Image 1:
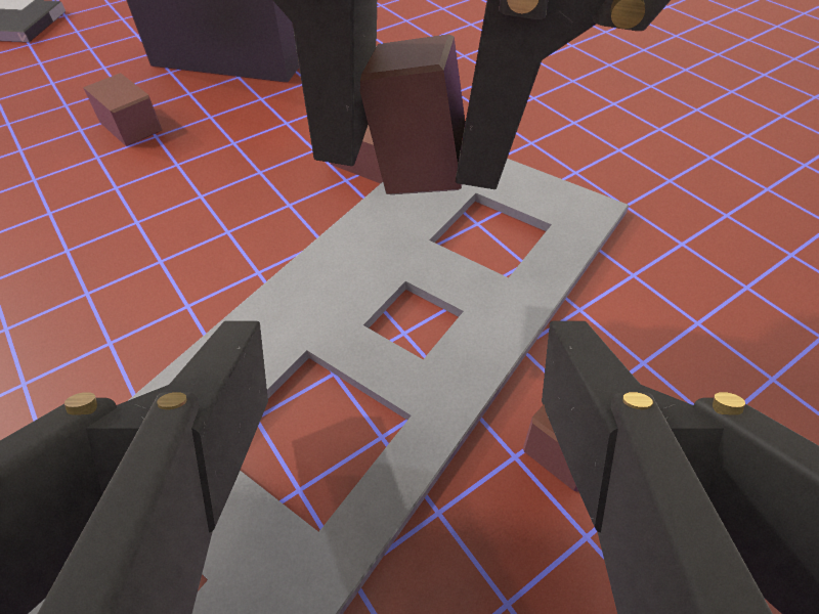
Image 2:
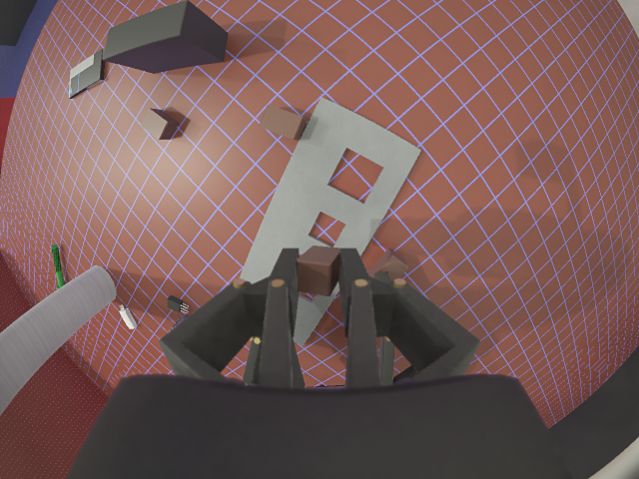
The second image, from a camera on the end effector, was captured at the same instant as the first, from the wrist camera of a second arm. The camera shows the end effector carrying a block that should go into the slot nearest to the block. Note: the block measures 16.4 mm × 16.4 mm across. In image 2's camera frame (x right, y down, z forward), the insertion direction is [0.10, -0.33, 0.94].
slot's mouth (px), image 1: [413, 318]
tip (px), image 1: [429, 174]
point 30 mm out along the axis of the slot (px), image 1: [412, 244]
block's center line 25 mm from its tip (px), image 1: [408, 62]
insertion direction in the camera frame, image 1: [0.02, 0.65, 0.76]
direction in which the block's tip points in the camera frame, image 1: [0.19, 0.72, 0.67]
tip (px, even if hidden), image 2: [327, 260]
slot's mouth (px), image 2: [326, 230]
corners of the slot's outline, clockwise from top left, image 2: [320, 211], [346, 224], [333, 248], [307, 235]
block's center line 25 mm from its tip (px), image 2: [313, 277]
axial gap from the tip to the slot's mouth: 53.1 mm
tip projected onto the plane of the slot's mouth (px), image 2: [332, 231]
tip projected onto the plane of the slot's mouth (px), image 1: [427, 321]
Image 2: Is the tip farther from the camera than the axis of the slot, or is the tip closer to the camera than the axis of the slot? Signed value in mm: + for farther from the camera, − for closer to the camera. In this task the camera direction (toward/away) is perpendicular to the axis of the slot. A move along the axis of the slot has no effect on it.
0.1
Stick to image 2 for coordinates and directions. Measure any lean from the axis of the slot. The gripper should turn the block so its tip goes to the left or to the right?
So the tip goes to the left.
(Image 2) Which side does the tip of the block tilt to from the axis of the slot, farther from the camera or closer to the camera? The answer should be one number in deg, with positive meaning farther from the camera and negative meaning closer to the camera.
3.0
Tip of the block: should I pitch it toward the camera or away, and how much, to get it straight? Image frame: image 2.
Toward, 3.0°
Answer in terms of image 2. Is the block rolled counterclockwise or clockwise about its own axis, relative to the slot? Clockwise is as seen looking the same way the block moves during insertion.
counterclockwise
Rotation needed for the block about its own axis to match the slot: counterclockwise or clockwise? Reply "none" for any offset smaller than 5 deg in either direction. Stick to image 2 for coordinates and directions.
clockwise
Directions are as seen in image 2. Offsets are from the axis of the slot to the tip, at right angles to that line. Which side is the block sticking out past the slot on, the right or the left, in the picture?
right
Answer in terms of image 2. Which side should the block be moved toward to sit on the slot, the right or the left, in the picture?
left
